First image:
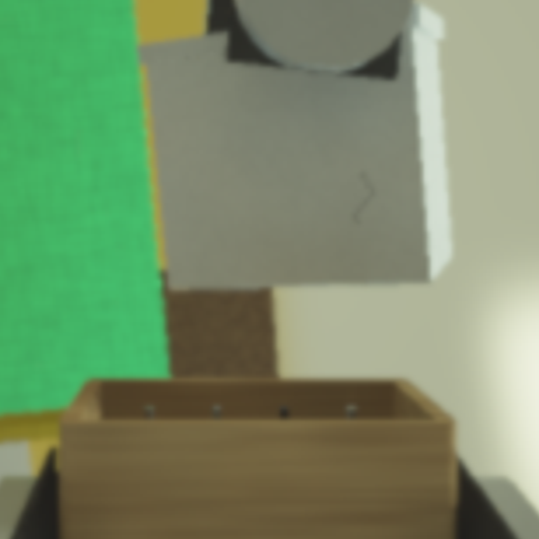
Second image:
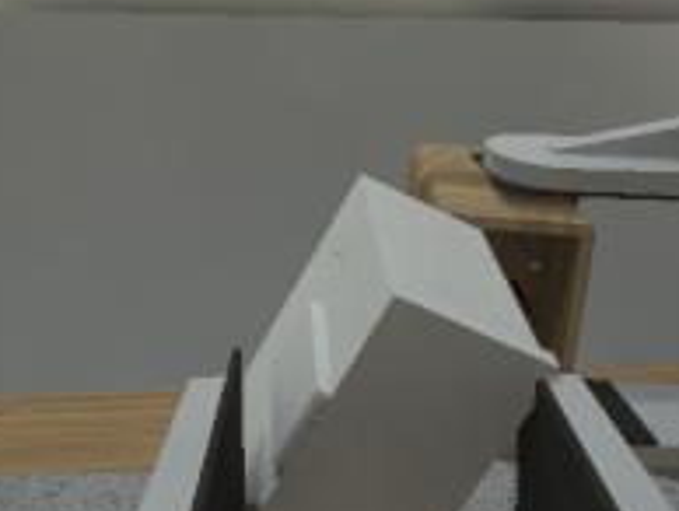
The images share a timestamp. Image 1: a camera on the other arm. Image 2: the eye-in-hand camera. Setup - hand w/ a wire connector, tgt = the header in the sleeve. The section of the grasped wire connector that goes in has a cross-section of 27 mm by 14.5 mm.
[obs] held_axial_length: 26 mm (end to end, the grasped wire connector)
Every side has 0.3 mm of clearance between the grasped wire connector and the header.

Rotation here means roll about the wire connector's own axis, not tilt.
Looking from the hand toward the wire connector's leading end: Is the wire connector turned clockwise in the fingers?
Yes
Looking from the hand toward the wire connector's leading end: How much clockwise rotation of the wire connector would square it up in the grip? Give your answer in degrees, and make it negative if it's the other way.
-29
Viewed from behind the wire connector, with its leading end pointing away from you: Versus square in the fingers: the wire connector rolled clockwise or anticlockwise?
Clockwise
